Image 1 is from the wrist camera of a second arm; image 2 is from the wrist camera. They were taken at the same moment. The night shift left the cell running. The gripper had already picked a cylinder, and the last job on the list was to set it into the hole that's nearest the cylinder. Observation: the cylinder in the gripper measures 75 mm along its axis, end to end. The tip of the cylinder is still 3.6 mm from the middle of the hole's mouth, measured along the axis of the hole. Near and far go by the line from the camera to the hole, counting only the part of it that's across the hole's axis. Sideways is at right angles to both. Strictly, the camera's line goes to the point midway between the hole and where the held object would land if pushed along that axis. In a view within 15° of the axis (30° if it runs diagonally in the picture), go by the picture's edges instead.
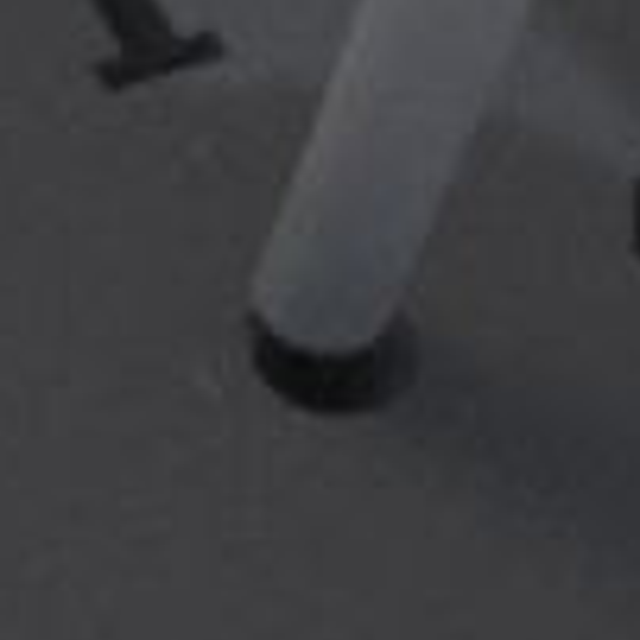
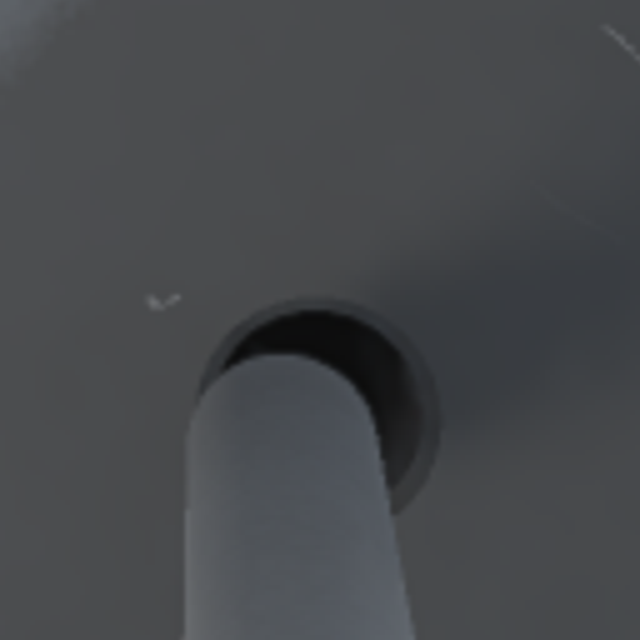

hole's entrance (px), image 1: (331, 346)
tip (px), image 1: (321, 298)
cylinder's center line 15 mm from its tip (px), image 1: (380, 157)
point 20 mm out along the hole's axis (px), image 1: (409, 165)
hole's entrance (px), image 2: (318, 419)
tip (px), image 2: (282, 449)
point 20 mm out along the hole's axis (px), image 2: (338, 542)
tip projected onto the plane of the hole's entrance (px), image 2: (279, 428)
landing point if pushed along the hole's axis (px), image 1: (308, 329)

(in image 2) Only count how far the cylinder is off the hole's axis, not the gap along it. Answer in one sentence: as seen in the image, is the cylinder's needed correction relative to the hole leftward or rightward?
Its needed correction is rightward.

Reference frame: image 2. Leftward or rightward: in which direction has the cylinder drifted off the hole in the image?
Leftward

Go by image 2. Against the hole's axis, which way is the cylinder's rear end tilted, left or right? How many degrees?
left, 1 deg

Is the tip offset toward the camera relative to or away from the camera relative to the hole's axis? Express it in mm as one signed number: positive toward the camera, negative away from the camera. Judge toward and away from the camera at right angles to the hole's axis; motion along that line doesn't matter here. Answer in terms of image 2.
-0.3
